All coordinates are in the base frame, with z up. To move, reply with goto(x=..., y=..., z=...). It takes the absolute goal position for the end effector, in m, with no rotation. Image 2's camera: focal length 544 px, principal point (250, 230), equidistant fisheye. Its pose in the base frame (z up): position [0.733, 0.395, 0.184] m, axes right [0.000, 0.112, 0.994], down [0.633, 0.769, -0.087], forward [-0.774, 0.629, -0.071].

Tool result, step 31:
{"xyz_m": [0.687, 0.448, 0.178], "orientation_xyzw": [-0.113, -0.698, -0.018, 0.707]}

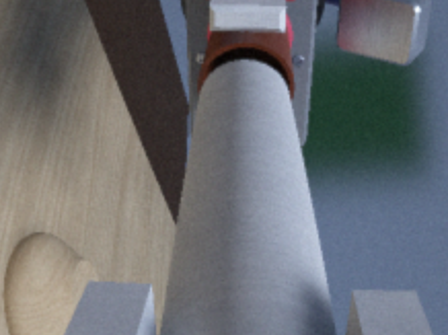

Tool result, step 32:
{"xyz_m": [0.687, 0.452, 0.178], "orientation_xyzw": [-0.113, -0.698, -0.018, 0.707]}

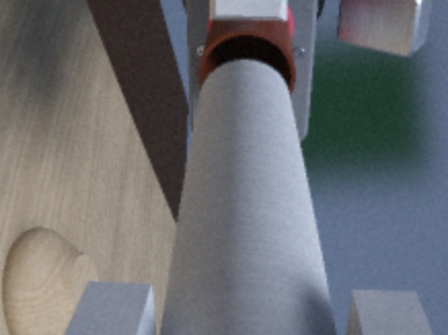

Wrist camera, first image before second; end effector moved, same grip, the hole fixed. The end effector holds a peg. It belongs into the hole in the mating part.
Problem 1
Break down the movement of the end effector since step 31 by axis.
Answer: [0.000, 0.004, 0.000]
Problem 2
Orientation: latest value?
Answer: [-0.113, -0.698, -0.018, 0.707]
